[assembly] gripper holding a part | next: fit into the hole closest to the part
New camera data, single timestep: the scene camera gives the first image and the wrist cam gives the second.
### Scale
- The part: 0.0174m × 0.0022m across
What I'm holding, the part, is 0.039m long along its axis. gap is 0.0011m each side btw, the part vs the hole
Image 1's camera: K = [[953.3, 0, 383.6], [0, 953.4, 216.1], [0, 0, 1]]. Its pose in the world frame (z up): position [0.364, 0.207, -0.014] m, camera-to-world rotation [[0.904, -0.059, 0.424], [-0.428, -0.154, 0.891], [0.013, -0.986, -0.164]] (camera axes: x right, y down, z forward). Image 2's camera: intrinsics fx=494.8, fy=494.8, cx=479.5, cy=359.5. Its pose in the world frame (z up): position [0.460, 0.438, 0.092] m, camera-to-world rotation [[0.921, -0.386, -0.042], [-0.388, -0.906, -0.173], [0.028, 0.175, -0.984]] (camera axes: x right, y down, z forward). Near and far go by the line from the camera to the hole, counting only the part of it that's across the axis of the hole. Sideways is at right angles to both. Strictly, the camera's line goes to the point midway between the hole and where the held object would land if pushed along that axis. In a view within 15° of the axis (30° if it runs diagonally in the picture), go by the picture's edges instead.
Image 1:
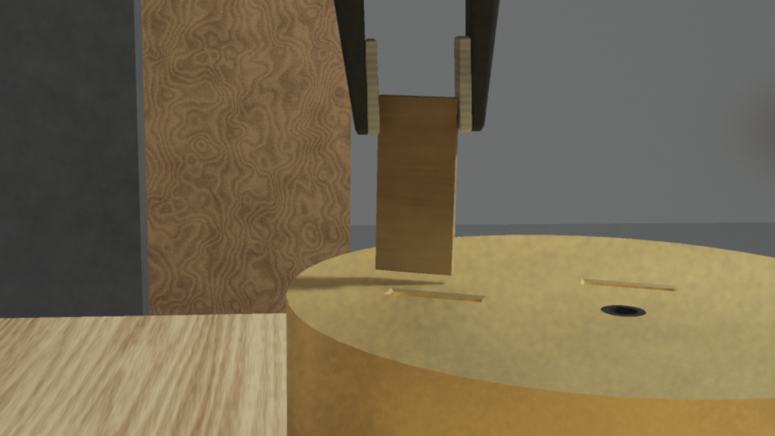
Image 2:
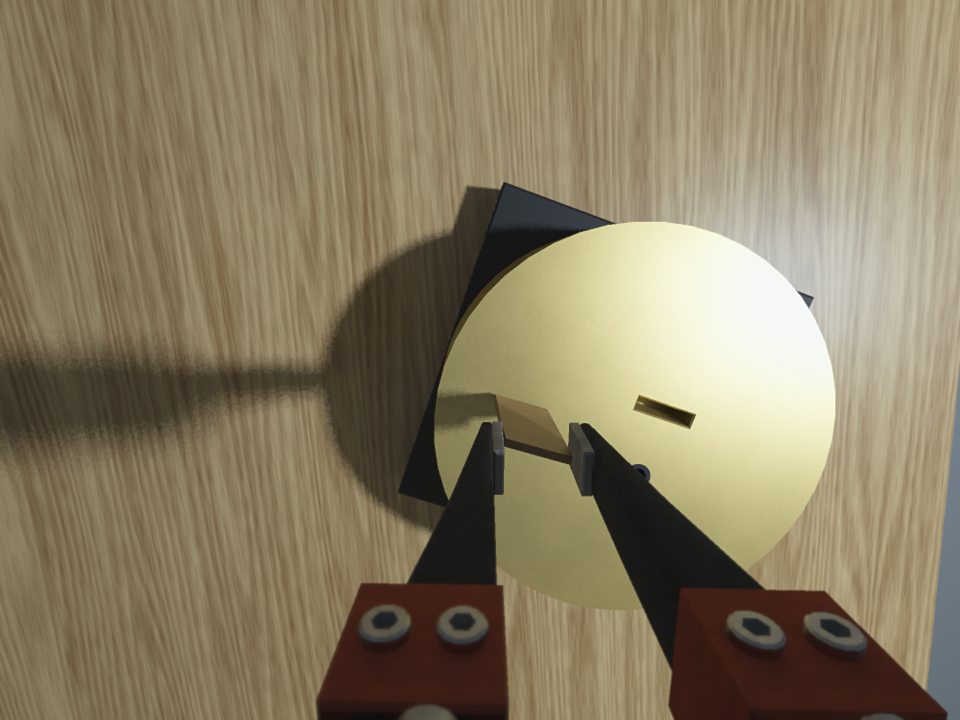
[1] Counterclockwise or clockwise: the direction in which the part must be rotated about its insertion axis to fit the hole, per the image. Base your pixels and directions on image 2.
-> clockwise

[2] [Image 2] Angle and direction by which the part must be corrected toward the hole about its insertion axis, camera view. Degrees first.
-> 2° clockwise

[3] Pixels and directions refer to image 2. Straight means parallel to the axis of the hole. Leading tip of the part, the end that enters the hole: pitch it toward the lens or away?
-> Away

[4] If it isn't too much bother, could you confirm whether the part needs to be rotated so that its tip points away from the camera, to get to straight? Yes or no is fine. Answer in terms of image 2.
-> Yes

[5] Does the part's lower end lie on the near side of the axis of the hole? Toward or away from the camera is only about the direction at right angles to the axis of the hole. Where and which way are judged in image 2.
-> yes

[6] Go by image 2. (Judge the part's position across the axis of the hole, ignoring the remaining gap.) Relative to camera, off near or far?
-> Near

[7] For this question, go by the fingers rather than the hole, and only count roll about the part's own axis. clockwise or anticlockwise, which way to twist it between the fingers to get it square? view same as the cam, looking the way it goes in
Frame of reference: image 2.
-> anticlockwise

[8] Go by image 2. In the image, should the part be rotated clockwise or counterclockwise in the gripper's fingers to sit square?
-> counterclockwise
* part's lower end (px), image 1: (414, 271)
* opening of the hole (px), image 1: (435, 294)
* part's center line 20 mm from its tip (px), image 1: (416, 183)
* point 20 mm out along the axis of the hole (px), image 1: (437, 201)
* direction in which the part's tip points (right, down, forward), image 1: [-0.02, 0.98, 0.20]
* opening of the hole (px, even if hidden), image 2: (529, 441)
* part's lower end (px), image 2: (520, 404)
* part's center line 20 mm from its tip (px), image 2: (528, 425)
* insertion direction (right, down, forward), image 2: [-0.03, -0.18, 0.98]
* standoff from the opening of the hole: 2 mm
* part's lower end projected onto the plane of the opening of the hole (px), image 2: (519, 402)
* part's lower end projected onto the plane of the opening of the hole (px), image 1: (413, 280)
